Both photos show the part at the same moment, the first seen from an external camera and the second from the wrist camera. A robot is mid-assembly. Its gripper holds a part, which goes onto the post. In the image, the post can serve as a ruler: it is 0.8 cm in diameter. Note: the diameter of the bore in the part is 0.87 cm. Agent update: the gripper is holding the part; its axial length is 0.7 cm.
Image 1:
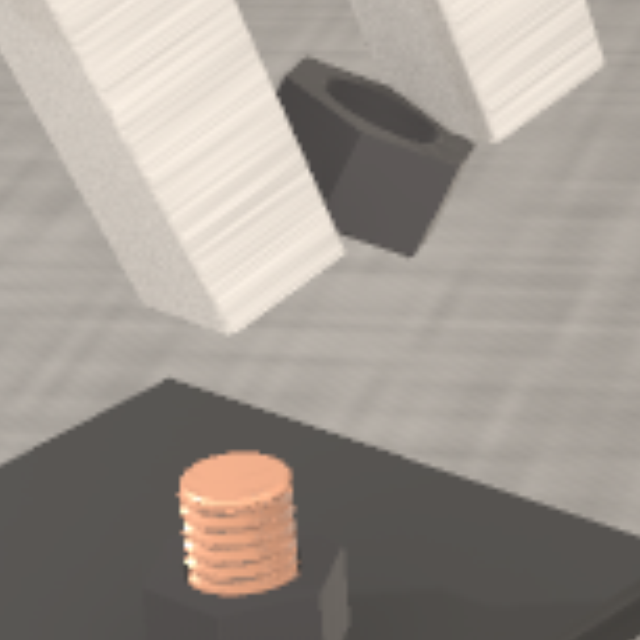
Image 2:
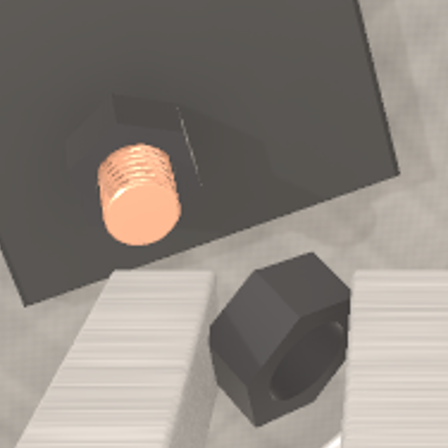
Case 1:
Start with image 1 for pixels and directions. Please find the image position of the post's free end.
[234, 476]
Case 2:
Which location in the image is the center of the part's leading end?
[336, 203]
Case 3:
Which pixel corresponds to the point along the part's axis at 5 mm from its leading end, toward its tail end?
[369, 135]
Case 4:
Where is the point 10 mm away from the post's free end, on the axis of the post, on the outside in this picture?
[221, 341]
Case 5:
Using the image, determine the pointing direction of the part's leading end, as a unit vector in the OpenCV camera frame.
[-0.40, 0.78, 0.48]
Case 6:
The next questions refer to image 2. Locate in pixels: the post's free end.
[142, 215]
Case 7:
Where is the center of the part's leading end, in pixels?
[261, 313]
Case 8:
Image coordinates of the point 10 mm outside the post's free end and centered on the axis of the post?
[152, 273]
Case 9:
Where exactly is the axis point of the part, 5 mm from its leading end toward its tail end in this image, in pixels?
[294, 348]
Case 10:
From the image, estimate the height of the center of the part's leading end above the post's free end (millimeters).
17.3 mm
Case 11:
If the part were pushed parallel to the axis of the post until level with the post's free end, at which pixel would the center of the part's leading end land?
[231, 209]
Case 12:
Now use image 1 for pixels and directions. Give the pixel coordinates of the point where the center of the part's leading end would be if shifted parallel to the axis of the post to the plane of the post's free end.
[353, 438]
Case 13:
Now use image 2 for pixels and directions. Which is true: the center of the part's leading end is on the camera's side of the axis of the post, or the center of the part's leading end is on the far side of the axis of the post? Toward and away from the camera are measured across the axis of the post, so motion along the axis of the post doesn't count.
far side
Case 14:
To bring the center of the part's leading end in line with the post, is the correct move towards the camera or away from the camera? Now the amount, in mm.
towards, 2.4 mm
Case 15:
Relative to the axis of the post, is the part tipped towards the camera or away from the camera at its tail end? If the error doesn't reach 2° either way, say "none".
away
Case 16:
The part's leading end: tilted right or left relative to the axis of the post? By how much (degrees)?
left, 24.6°
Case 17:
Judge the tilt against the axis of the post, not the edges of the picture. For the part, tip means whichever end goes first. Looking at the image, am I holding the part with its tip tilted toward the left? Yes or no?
Yes
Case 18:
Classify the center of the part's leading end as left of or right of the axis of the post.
right
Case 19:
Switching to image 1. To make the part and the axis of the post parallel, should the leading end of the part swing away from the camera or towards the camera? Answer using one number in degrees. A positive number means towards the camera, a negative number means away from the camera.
-3.7
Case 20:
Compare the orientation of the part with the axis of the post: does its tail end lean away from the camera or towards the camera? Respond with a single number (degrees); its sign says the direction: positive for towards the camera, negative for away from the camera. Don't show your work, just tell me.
-3.7
